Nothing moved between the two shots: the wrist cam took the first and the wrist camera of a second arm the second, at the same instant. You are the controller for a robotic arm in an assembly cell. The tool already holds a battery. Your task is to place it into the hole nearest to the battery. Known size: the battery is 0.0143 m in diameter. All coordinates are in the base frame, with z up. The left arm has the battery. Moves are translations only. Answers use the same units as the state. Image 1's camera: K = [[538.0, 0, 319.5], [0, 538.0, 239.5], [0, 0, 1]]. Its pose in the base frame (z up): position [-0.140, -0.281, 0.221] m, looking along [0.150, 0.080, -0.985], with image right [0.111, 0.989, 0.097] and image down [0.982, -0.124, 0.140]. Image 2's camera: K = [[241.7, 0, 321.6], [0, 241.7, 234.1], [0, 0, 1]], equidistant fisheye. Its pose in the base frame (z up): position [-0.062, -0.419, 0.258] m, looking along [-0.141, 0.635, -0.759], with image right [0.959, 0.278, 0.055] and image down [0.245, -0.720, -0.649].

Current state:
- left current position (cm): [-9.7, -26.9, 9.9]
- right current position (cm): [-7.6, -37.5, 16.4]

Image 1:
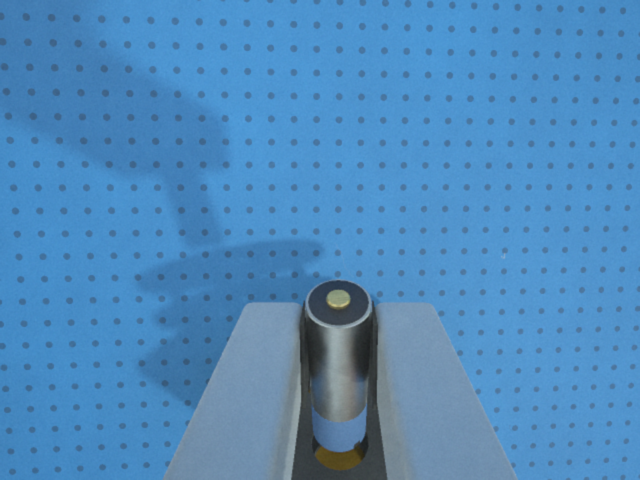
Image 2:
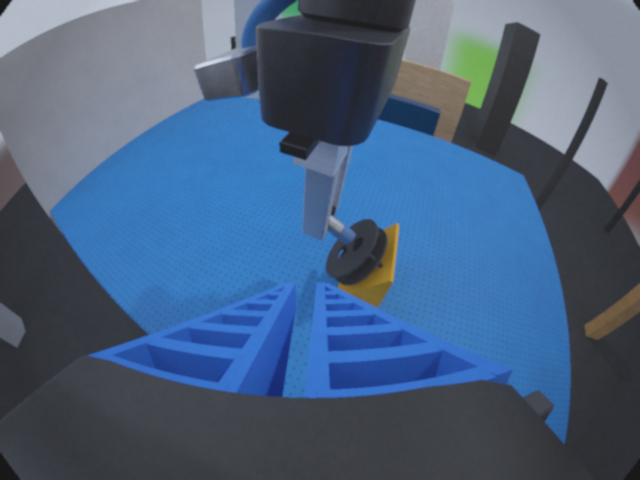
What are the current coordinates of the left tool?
[-9.7, -26.9, 9.9]
